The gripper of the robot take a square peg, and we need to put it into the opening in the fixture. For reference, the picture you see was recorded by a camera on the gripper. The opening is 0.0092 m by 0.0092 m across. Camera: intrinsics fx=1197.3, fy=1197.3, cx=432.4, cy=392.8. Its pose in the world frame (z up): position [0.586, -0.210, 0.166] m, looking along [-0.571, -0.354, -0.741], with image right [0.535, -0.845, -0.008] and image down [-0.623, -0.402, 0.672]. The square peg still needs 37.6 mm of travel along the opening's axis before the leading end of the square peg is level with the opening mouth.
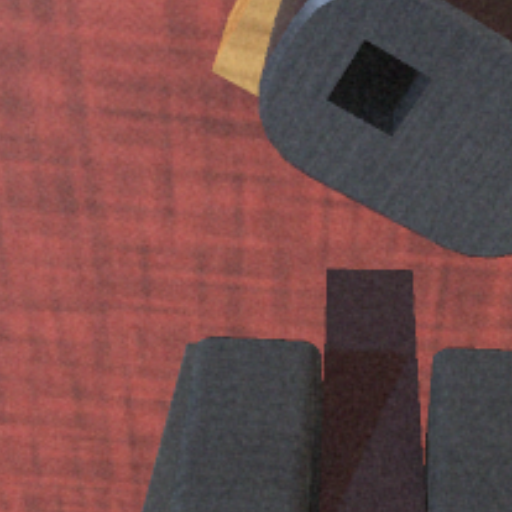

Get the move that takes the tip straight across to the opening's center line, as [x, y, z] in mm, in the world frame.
[1.9, 1.9, 0.0]
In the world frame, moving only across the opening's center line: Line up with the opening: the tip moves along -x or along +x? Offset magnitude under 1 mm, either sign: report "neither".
+x
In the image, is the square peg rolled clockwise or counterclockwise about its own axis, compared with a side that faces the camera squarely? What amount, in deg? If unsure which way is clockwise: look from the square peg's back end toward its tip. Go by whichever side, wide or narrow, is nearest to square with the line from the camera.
clockwise, 1.5 degrees
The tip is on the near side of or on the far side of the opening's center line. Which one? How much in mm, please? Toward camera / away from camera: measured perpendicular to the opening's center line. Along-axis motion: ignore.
far side, 2.5 mm
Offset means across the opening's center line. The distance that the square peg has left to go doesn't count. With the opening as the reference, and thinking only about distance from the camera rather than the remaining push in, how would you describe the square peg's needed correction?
Closer to the camera
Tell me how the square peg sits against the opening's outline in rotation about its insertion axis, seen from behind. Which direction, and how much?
Counterclockwise, 29.3 degrees
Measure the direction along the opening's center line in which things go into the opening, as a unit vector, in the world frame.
[0.00, 0.00, -1.00]
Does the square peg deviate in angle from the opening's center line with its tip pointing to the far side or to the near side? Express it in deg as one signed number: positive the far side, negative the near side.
0.5
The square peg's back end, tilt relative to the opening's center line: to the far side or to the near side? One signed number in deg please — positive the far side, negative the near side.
-0.5
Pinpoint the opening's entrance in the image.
(378, 89)
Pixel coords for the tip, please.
(369, 301)
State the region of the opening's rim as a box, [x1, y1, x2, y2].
[326, 39, 432, 136]
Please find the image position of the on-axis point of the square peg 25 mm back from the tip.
(371, 488)
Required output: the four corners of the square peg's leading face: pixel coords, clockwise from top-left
(327, 266), (412, 268), (408, 334), (327, 333)
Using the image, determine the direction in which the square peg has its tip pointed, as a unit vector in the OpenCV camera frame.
[-0.05, -0.67, 0.74]
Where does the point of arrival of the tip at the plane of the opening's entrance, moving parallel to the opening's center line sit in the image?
(384, 109)
